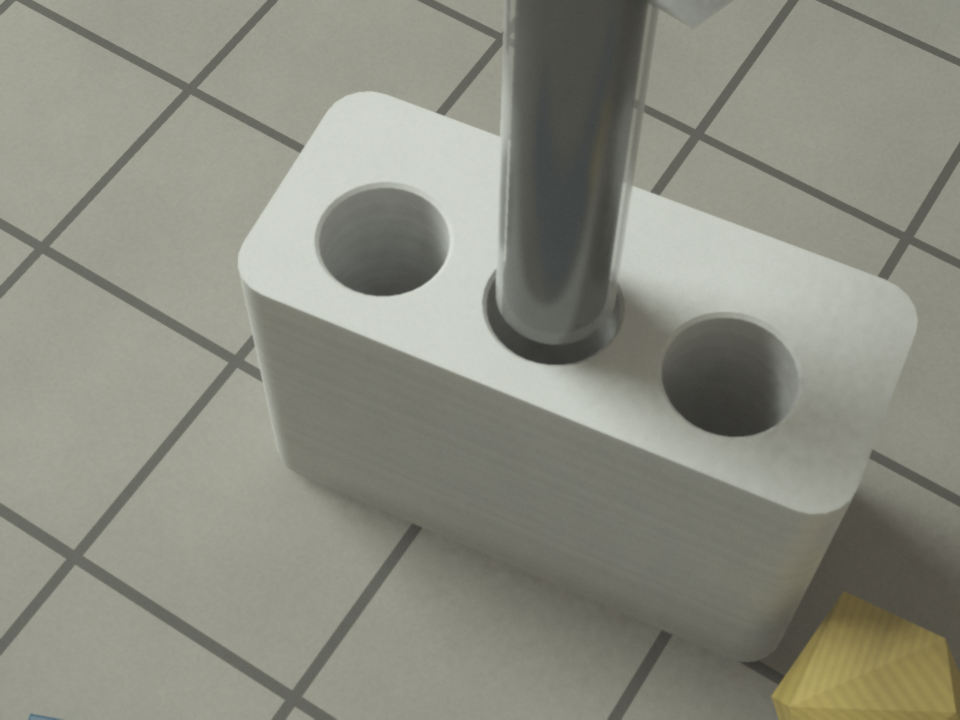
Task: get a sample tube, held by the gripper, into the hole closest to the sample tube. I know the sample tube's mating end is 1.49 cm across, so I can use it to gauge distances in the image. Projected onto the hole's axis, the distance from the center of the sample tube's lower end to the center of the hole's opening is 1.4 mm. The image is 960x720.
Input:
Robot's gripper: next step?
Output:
It's lined up and straight, so push it straight in.
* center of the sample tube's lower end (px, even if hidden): x=555, y=297
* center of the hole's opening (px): x=553, y=304
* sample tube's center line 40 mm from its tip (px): x=573, y=90
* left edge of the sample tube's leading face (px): x=501, y=292
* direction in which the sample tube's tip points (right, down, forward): [-0.01, 0.50, 0.87]
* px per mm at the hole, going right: 8.0
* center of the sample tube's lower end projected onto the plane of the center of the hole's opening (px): x=554, y=303
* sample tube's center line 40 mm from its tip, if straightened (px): x=575, y=91
